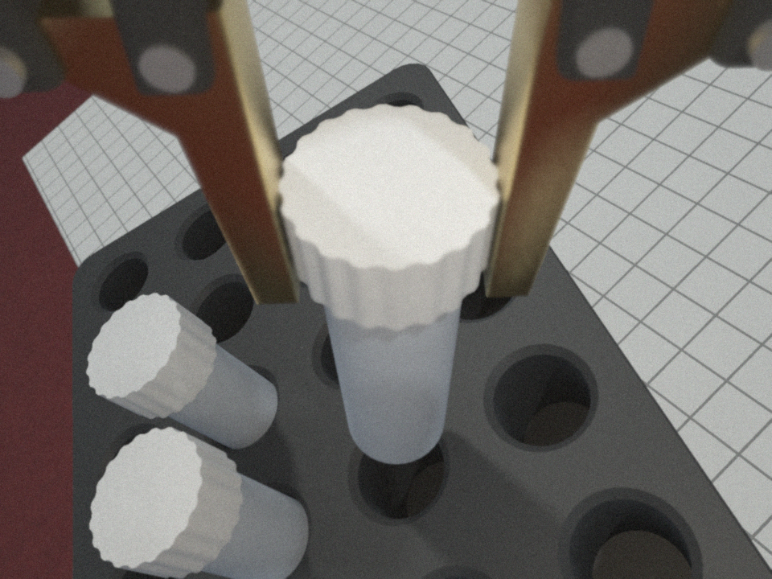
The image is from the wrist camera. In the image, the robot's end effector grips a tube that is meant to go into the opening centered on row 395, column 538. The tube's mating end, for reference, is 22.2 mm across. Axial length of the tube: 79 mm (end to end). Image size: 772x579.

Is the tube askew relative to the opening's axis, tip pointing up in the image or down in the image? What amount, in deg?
1° down
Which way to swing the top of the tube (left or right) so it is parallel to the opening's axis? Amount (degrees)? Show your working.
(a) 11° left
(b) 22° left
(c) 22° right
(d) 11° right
Tip at [396, 417]
50 mm back along its center line: [392, 303]
If it were straight, that would be at [282, 318]
The difference has a component of 102.6 px right
At about 5.48 px/mm, that's 102.6 / 5.48 = 18.7 mm
Its top leans asin(18.7 / 50) = 22° that way, so its tip points left
=> b
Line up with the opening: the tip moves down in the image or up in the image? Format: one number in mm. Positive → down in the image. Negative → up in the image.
-6.3
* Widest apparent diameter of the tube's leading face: 87 px
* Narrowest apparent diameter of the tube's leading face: 82 px
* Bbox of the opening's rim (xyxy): [491, 351, 589, 443]
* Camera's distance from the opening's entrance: 15.8 cm
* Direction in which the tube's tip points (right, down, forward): [0.03, 0.55, 0.84]
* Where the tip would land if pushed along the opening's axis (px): [419, 438]
